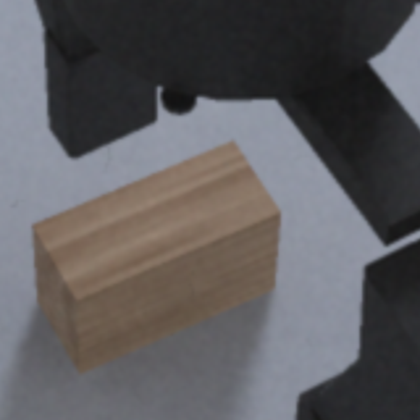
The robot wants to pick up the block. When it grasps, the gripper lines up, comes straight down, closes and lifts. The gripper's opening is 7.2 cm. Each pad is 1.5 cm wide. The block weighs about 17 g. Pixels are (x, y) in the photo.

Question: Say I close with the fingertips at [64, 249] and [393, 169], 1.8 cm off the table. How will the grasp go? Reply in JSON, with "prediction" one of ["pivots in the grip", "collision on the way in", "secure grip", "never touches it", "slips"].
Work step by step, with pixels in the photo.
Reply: Way in: a finger hits the block at [69, 254].
Answer: {"prediction": "collision on the way in"}
